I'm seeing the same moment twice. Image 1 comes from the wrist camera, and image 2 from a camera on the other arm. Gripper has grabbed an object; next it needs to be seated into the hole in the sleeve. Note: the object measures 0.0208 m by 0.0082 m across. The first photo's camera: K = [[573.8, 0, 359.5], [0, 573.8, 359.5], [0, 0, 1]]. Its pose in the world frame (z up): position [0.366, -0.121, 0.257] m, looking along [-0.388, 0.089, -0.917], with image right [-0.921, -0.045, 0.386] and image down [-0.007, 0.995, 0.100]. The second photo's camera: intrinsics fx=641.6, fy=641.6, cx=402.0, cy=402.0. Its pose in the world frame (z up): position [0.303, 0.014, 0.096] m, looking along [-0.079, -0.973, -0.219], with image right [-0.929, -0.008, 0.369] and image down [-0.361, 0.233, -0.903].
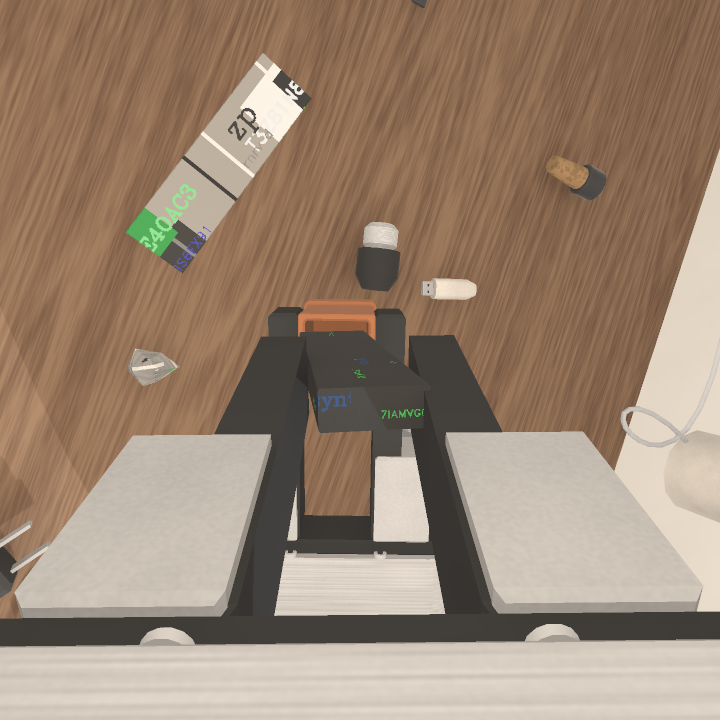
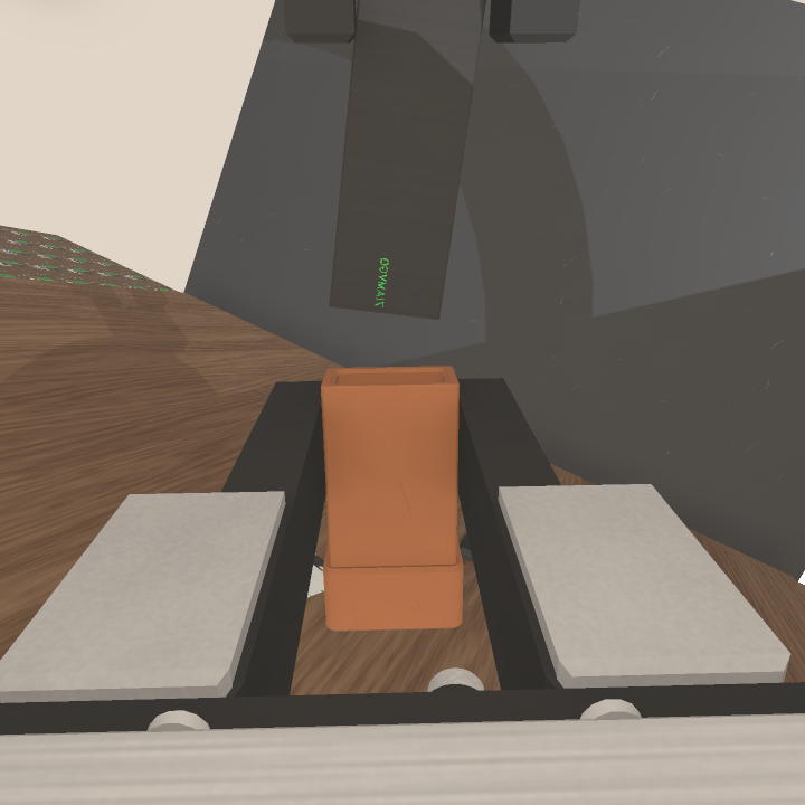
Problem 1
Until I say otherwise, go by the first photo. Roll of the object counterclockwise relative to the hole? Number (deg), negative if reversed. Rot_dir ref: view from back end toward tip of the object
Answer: 1

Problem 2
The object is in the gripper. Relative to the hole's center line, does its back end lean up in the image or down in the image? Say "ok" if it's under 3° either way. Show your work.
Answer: Tip at [332, 344]
50 mm back along its center line: [352, 374]
If it were straight, that would be at [323, 374]
The difference has a component of 0.2 px down in the image
At about 4.17 px/mm, that's 0.2 / 4.17 = 0.0 mm
Its back end leans asin(0.0 / 50) = 0° that way
So: ok

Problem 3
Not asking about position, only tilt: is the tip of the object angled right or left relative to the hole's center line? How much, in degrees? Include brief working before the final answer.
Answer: Tip at [332, 344]
50 mm back along its center line: [352, 374]
If it were straight, that would be at [323, 374]
The difference has a component of 29.3 px right
At about 4.25 px/mm, that's 29.3 / 4.25 = 6.9 mm
Its back end leans asin(6.9 / 50) = 8° that way, so its tip points left
So: left, 8°

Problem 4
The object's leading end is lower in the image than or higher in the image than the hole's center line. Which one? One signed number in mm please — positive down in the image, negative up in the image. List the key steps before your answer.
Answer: Tip at [332, 344], hole at [336, 334]
Gap along the axis ≈ 13.5 mm
Pushed straight in, it lands at [334, 338]
Its miss has a component of 3.6 px down in the image
Scale that way ≈ 2.89 px/mm
Offset = 3.6 / 2.89 = 1.2 mm
So: 1.2

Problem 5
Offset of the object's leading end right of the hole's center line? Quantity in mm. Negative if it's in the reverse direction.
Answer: -0.9

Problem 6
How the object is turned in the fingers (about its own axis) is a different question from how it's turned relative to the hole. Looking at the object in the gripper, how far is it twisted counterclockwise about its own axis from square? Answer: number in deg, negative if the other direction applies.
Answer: 0
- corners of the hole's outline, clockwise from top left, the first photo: [304, 320], [368, 321], [368, 348], [304, 347]
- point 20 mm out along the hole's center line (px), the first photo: [334, 343]
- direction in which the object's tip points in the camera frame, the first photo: [-0.14, -0.17, 0.97]
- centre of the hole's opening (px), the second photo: [390, 375]
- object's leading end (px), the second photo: [384, 309]
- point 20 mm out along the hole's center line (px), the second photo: [388, 274]
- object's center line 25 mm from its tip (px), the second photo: [400, 172]
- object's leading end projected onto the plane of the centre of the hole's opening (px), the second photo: [385, 377]
